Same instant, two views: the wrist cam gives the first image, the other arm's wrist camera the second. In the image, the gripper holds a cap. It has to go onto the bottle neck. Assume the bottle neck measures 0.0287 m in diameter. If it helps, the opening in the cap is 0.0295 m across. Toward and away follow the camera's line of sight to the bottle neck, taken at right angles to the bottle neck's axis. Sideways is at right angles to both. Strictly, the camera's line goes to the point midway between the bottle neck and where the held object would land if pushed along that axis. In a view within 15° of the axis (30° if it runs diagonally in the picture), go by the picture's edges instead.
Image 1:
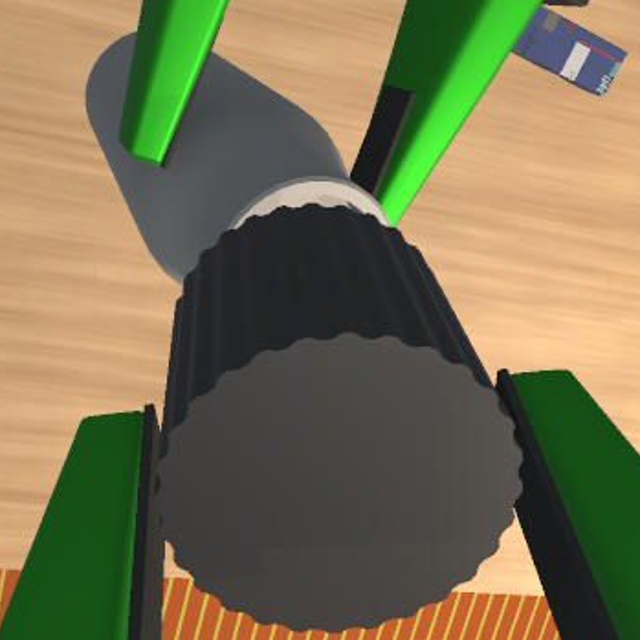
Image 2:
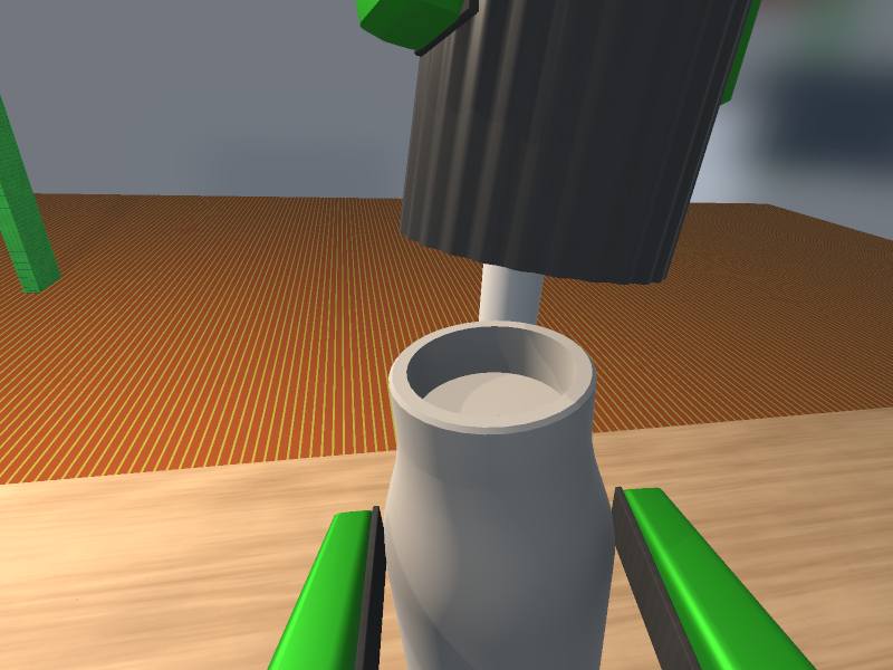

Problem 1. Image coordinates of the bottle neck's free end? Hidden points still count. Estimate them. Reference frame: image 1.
(307, 271)
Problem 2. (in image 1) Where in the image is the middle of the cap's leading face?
(308, 327)
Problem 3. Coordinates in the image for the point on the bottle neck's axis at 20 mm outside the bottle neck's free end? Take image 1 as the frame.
(367, 339)
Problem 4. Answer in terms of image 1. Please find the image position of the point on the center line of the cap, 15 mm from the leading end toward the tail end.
(323, 402)
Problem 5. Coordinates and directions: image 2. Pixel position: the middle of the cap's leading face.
(528, 248)
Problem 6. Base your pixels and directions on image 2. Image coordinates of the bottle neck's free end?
(490, 364)
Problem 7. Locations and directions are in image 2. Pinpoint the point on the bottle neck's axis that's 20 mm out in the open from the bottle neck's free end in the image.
(484, 223)
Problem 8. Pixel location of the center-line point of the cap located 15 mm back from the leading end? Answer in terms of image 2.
(555, 122)
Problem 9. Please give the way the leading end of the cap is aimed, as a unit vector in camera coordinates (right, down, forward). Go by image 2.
[-0.15, 0.93, 0.33]
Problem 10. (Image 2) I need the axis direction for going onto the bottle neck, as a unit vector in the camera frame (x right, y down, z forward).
[0.07, 0.88, 0.47]
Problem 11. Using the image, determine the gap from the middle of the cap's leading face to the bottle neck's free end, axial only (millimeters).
16
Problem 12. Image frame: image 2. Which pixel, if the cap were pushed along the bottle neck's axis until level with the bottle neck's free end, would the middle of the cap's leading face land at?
(528, 354)
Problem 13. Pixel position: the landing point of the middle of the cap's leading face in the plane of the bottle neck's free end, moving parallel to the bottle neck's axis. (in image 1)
(268, 274)
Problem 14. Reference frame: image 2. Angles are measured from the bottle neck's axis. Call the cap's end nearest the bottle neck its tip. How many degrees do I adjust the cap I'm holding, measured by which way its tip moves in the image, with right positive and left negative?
12°
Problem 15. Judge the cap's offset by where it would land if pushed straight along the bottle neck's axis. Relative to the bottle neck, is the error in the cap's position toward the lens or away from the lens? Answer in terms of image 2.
Away from the lens
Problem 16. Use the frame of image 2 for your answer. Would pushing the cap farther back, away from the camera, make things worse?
Yes
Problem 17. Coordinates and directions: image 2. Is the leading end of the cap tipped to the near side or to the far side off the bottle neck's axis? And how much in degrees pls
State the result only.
10° to the near side
